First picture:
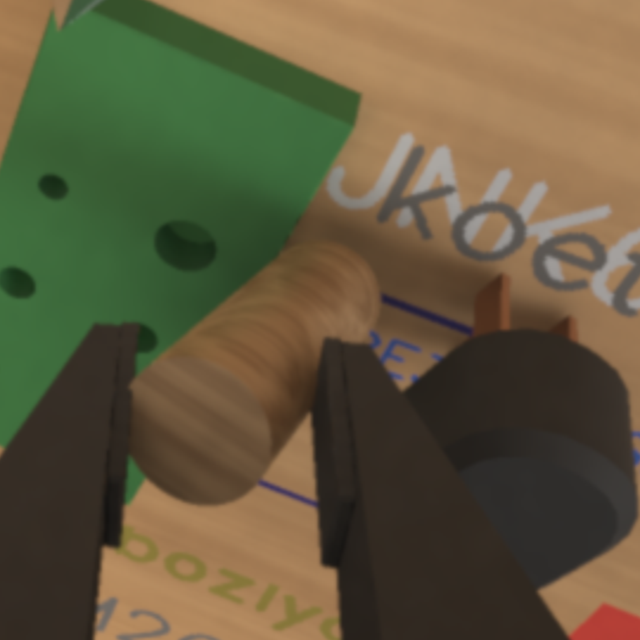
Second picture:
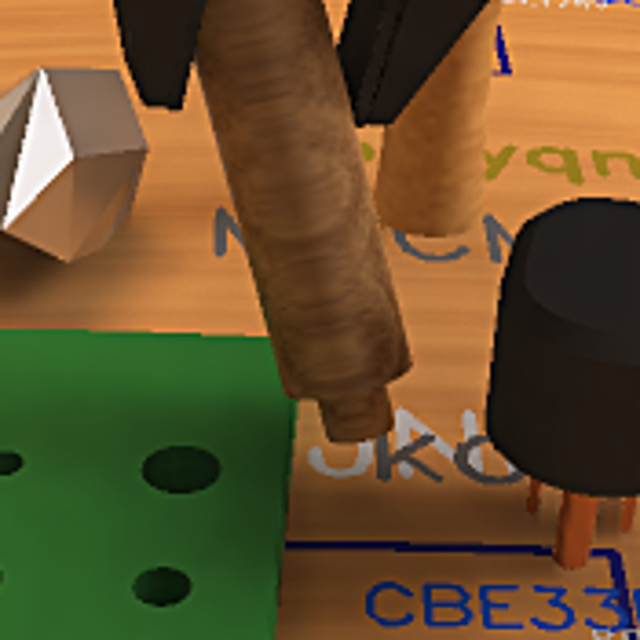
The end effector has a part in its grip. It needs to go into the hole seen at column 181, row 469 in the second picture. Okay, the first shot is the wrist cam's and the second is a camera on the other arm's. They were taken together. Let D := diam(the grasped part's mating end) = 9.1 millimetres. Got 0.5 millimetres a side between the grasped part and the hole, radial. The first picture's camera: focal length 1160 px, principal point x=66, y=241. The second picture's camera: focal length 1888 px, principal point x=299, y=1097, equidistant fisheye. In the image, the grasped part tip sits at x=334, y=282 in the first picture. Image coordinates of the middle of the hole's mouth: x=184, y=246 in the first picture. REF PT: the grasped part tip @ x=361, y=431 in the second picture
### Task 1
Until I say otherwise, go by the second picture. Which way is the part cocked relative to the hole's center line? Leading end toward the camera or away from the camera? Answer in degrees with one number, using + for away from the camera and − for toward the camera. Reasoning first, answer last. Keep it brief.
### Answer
If it were straight, the part would be seen about 53° from end-on
It's seen about 72° from end-on
Its rear end leans 72 - 53 = 19° away from the camera, so its leading end points toward the camera
=> -19
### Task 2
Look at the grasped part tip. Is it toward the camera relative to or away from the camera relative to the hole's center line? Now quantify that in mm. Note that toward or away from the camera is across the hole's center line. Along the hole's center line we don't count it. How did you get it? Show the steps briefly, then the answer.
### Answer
The second picture: leading end at x=361, y=431, hole at x=181, y=469
The first picture: leading end at x=334, y=282, hole at x=184, y=246
Let g be the gap along the axis, d the offset away from the second picture's camera, and s the offset to the right in the second picture
s ≈ 22.9 mm
In the second picture it looks 4.6 mm out along the axis: 0.79 g + 0.62 d - 0.04 s = 4.6
In the first picture it looks -2.7 mm out along the axis: 0.64 g - 0.77 d + 0.03 s = -2.7
Solving: g = 2.1 mm, d = 6.2 mm
=> away, 6.2 mm
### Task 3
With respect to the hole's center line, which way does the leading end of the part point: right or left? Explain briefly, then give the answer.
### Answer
Leading end at x=361, y=431
50 mm back along its center line: x=266, y=61
If it were straight, that would be at x=383, y=88
The difference has a component of 114.4 px left
At about 8.67 px/mm, that's 114.4 / 8.67 = 13.2 mm
Its rear end leans asin(13.2 / 50) = 15° that way, so its leading end points right
=> right
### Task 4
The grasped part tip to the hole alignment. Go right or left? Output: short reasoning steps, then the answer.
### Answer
Leading end at x=361, y=431, hole at x=181, y=469
Gap along the axis ≈ 2.1 mm
Pushed straight in, it lands at x=360, y=444
Its miss has a component of 178.9 px right
Scale that way ≈ 7.82 px/mm
Offset = 178.9 / 7.82 = 22.9 mm
=> left
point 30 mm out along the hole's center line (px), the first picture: x=136, y=376
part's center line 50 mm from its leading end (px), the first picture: x=227, y=396
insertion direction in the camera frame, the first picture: [0.30, -0.60, 0.74]
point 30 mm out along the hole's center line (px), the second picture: x=177, y=272
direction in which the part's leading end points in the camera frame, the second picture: [0.24, 0.76, 0.61]
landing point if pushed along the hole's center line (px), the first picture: x=336, y=273
